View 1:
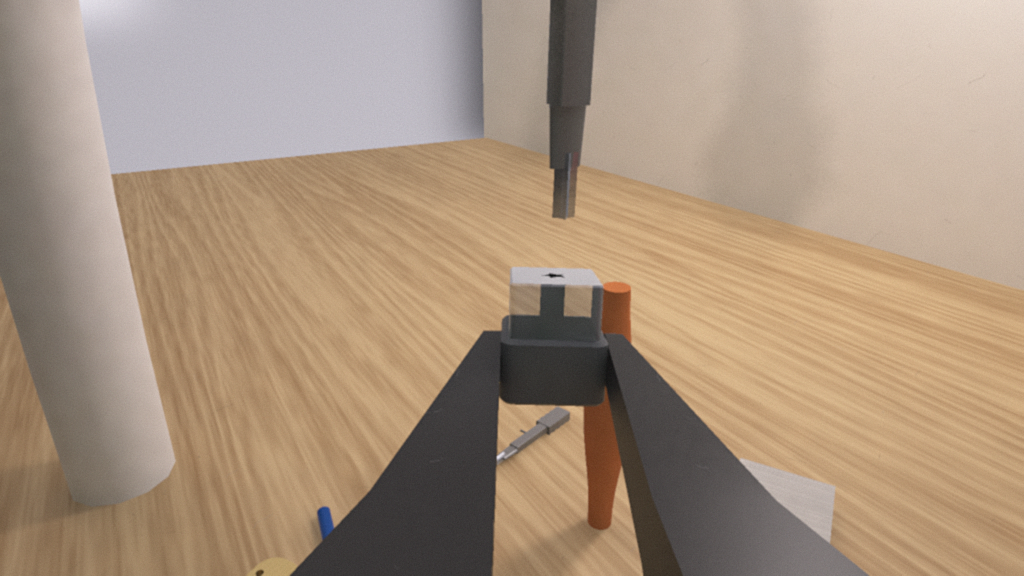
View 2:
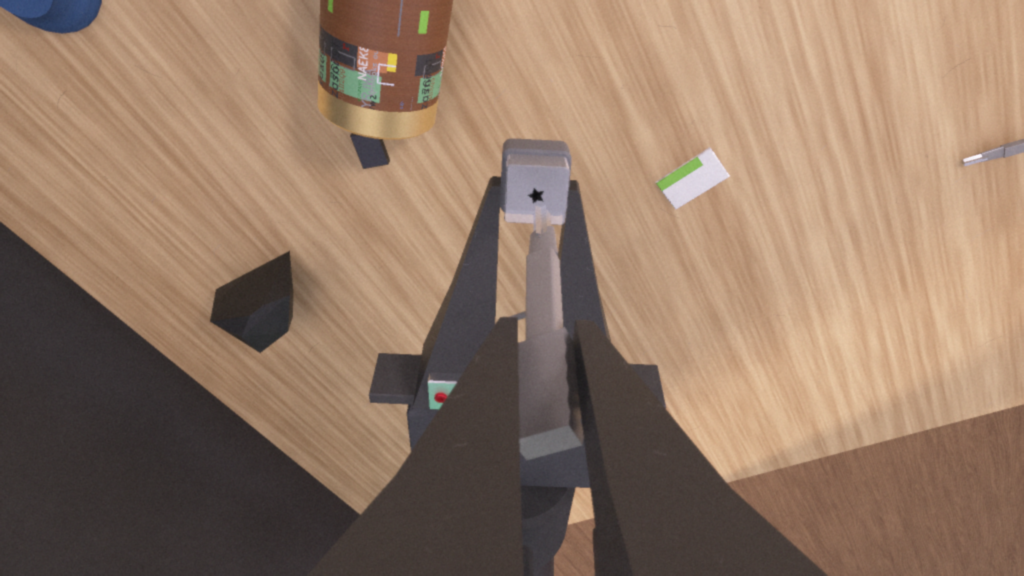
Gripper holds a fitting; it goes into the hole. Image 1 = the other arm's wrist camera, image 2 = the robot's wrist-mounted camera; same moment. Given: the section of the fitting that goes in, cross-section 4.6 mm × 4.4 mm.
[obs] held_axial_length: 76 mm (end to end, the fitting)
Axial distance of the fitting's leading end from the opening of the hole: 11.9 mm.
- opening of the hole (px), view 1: [554, 275]
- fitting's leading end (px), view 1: [562, 216]
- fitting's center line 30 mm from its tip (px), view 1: [570, 54]
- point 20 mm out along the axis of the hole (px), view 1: [558, 175]
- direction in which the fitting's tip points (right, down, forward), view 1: [-0.02, 0.92, 0.40]
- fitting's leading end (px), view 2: [541, 211]
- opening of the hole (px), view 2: [536, 195]
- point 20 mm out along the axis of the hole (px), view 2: [538, 221]
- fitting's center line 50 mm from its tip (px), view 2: [544, 340]
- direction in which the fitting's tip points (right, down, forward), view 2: [0.02, -0.63, 0.78]
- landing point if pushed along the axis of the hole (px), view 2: [540, 196]
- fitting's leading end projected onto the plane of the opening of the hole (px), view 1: [559, 275]
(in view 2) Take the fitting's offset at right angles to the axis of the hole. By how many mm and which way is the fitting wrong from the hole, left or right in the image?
1.0 mm right
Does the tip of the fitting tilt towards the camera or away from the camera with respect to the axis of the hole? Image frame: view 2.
towards
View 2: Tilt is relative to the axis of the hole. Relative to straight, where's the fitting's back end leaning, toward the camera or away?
It's leaning away from the camera.
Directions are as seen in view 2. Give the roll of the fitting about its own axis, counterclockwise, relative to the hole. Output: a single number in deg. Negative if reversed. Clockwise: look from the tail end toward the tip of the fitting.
+29
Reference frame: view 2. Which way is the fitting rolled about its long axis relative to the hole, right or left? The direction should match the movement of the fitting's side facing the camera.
left
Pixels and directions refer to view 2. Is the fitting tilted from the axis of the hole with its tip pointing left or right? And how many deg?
right, 2°
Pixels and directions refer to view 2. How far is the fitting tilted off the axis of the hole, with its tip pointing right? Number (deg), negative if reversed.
+2
